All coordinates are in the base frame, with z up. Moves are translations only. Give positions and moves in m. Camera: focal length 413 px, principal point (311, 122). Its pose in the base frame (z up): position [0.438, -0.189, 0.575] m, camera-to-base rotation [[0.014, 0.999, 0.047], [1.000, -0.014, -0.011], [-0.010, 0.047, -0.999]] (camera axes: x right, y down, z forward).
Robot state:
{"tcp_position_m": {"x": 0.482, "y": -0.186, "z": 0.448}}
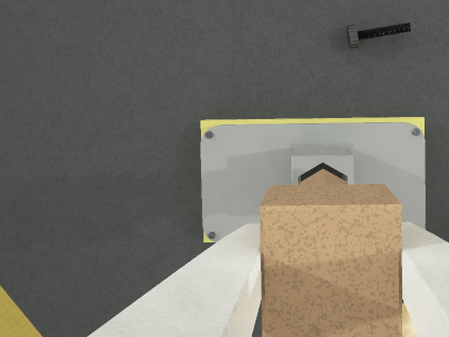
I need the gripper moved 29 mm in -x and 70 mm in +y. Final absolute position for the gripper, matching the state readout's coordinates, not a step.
{"x": 0.453, "y": -0.116, "z": 0.448}
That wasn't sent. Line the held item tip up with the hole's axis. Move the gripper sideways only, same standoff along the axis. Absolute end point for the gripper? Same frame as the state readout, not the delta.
{"x": 0.482, "y": -0.186, "z": 0.448}
